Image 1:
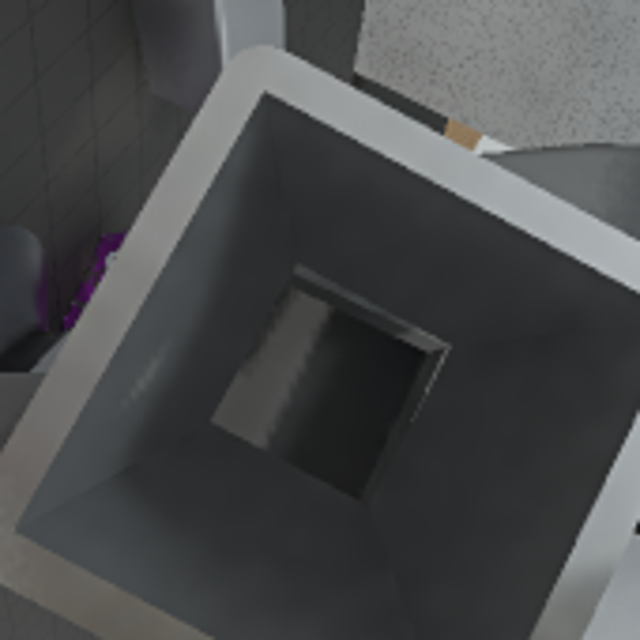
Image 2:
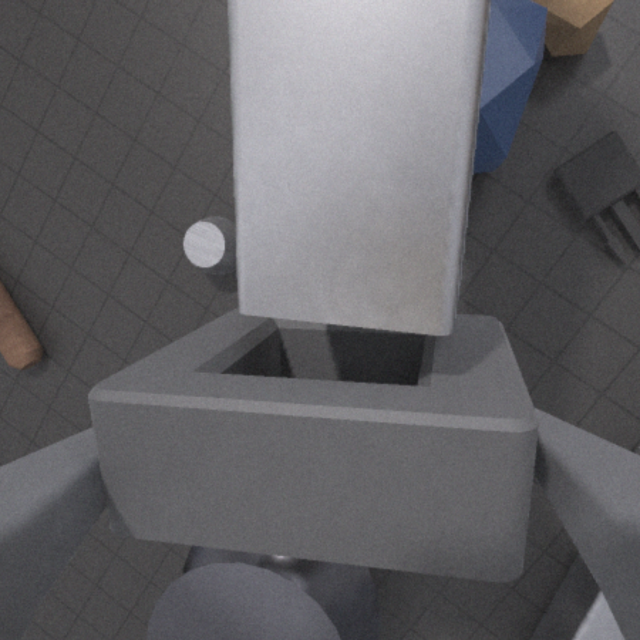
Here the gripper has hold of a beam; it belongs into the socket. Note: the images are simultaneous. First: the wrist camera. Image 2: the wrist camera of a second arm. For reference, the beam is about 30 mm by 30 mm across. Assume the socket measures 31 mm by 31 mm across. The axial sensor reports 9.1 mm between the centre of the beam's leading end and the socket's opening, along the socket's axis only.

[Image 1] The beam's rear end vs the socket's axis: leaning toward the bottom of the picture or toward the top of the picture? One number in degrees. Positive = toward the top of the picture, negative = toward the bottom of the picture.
2
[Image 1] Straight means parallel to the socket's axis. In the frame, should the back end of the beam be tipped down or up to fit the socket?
down
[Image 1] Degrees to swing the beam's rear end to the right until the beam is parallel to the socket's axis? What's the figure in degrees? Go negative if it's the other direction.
-3
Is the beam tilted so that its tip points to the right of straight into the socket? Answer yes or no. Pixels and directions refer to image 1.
no
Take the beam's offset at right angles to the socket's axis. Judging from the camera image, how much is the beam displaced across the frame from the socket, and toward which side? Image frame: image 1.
6.5 mm toward the right
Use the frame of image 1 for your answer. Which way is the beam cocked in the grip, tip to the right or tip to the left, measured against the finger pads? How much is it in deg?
left, 3°
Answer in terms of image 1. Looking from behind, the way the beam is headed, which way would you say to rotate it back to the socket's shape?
Counterclockwise.
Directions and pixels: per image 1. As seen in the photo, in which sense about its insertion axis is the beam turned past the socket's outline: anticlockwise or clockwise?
clockwise
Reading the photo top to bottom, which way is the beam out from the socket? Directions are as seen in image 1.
Toward the top
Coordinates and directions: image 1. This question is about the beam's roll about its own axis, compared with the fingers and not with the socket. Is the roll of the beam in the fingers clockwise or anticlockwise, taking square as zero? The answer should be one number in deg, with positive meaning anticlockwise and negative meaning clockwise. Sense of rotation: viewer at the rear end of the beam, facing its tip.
-28
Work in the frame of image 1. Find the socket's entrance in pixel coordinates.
(290, 403)
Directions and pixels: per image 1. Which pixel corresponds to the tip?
(332, 383)
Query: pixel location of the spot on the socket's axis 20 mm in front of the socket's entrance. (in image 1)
(280, 412)
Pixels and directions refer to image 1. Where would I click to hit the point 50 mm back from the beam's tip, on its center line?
(338, 390)
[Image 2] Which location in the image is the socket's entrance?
(333, 343)
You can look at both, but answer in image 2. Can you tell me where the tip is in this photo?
(362, 299)
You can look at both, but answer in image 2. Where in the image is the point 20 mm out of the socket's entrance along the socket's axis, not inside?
(332, 227)
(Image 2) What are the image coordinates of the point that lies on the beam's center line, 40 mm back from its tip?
(375, 10)
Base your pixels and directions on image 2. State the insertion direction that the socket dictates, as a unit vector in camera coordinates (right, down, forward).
[0.00, 0.96, 0.28]
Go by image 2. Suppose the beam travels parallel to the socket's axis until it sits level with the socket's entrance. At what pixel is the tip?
(362, 353)
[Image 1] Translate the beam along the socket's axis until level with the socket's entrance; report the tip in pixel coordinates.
(334, 380)
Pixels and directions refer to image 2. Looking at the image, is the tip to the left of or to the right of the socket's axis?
right
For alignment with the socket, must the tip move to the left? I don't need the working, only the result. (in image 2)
yes
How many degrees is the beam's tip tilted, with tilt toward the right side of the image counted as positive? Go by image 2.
-2°
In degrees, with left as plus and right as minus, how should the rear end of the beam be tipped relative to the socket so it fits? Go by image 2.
+2°
